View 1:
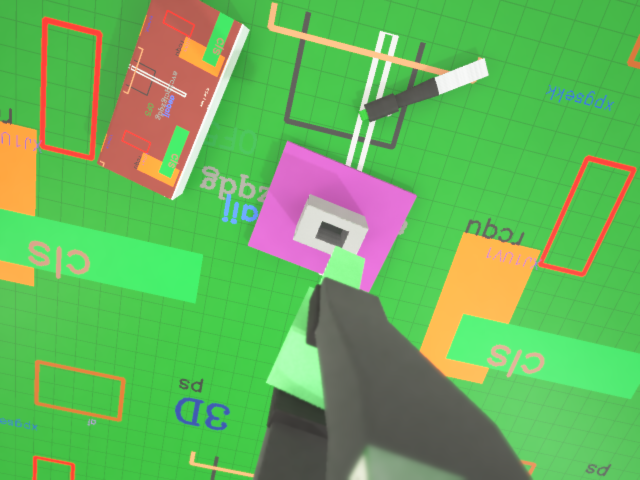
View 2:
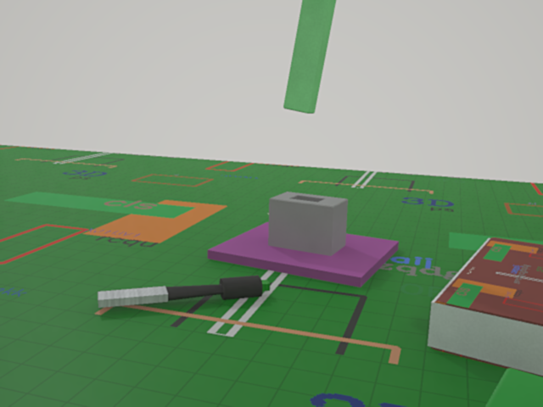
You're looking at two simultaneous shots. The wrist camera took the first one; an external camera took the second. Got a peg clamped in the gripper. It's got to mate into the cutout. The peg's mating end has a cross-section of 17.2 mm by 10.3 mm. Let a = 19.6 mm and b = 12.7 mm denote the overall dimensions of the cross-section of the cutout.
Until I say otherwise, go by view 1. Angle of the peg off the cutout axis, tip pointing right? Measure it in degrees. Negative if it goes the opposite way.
+8.6

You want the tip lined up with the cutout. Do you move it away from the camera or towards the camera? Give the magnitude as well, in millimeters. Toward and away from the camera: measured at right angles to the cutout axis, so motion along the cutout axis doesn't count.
away, 4 mm

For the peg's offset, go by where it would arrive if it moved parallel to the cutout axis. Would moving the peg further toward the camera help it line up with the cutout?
No

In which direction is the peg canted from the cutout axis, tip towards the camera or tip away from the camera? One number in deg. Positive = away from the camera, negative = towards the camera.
+1.3

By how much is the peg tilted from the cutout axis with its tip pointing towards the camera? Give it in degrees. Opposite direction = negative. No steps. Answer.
-1.3

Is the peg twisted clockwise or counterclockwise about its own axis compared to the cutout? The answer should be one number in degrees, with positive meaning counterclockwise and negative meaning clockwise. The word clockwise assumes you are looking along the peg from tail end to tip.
0.0

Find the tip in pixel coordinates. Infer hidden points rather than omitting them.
(346, 259)

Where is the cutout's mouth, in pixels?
(332, 234)

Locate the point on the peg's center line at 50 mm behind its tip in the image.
(334, 301)

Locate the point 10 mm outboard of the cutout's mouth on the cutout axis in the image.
(332, 239)

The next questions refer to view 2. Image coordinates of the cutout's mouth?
(307, 198)

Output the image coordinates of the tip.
(298, 111)

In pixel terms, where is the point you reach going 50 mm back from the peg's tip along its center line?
(314, 28)

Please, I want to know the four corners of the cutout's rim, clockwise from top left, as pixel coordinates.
(289, 198), (297, 195), (325, 198), (317, 201)

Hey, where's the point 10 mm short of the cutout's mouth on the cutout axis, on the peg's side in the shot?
(307, 183)

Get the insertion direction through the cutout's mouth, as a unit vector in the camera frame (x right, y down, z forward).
[-0.02, 0.98, 0.22]

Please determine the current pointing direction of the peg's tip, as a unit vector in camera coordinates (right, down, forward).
[-0.17, 0.96, 0.23]

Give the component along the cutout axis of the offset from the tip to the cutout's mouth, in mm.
56 mm

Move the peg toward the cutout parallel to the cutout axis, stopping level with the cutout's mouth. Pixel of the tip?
(295, 199)

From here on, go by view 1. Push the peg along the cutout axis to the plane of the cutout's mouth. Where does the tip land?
(343, 228)

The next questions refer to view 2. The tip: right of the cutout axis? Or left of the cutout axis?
left

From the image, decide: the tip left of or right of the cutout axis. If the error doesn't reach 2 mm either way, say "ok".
left
